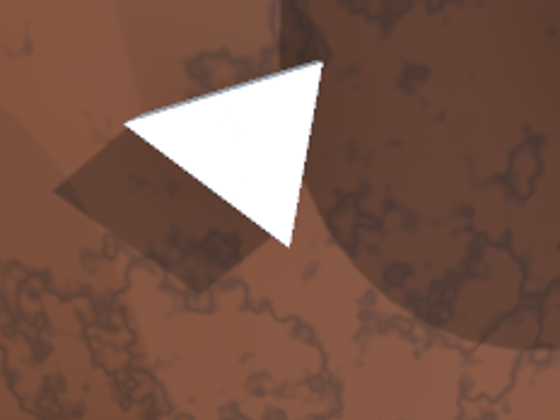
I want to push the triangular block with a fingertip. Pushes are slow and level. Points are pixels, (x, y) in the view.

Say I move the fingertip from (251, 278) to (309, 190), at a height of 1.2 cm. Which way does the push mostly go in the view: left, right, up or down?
up

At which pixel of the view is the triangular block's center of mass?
(247, 141)

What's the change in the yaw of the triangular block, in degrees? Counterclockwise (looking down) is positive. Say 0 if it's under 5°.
46
